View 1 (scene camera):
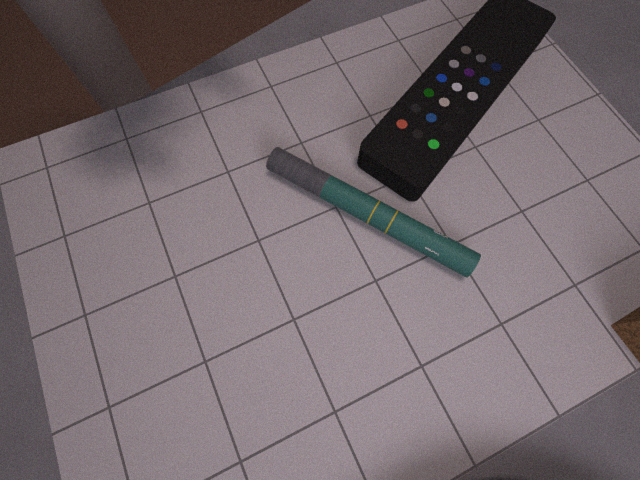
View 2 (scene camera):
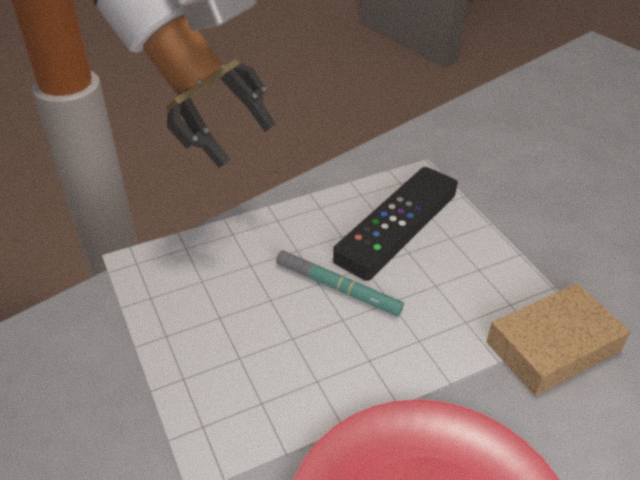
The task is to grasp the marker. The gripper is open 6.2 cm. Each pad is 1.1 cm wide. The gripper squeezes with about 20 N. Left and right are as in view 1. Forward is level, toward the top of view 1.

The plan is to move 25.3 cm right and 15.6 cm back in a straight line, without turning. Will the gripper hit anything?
No.
